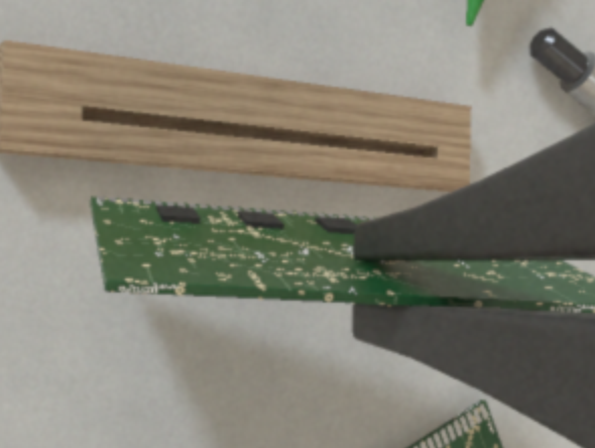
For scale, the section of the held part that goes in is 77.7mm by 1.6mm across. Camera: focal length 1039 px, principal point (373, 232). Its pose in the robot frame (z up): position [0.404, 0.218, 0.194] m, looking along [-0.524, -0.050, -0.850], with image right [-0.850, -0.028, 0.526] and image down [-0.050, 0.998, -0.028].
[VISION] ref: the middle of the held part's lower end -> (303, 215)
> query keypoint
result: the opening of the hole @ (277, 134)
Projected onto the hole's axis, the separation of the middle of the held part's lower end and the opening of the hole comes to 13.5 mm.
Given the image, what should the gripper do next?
Swing the held part's rear end 10° toward the top of the picture and 17° away from the viewer, pivoting on its leading end. Shift the held part 16.3 mm toward the top of the picture and 4.5 mm away from the viewer. Then slide it straight in.
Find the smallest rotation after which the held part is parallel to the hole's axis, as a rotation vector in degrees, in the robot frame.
[14, -14, 0]
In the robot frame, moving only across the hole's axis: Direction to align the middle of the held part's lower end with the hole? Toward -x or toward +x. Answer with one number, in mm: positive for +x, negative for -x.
-0.7
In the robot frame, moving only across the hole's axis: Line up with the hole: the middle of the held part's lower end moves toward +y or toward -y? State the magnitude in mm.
16.9 mm -y
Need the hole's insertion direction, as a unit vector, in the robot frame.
[0.00, 0.00, -1.00]
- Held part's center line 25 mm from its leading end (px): (336, 243)
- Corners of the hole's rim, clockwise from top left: (85, 106), (435, 146), (435, 158), (85, 120)
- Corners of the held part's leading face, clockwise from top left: (100, 196), (484, 225), (483, 232), (99, 205)
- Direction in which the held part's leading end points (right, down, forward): [-0.29, -0.20, 0.94]
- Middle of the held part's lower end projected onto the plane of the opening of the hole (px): (271, 218)
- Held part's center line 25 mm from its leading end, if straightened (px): (372, 209)
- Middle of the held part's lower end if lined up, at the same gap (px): (309, 126)
